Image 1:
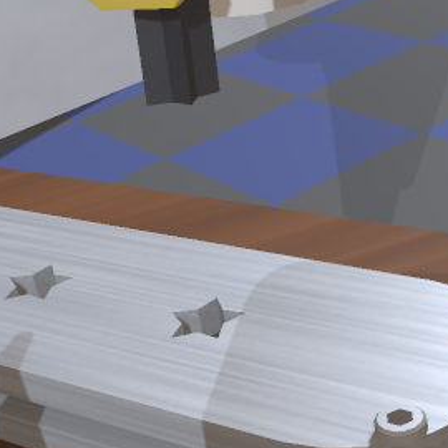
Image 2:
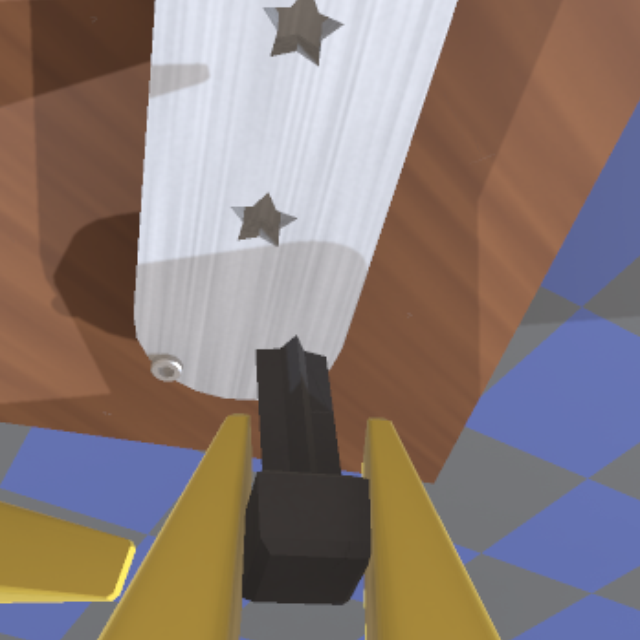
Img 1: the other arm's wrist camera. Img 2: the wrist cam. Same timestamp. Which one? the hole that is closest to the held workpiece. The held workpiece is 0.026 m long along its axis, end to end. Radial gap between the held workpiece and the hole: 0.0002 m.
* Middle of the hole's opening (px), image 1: (204,319)
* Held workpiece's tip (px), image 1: (180,95)
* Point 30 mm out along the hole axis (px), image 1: (148,58)
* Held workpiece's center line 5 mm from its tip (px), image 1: (173,47)
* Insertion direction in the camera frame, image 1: [0.17, 0.86, 0.47]
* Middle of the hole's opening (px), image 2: (262,221)
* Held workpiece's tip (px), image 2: (288,361)
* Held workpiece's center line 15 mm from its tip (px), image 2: (299,475)
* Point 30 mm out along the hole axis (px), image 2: (245,398)
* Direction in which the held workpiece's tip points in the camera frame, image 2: [-0.07, -0.75, 0.65]
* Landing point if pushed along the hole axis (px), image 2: (296,223)
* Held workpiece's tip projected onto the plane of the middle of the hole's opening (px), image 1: (222,299)
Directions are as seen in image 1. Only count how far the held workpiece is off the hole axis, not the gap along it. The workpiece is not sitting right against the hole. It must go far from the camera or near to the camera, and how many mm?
Near to the camera, by 3.5 mm.
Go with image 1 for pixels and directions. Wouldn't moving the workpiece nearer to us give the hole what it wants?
Yes
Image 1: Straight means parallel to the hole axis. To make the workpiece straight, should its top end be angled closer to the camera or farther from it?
It should be angled closer to the camera.
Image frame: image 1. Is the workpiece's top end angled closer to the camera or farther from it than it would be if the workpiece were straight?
It's angled farther from the camera.
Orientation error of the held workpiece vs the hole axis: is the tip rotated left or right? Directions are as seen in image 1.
Left
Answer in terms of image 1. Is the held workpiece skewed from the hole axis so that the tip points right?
No
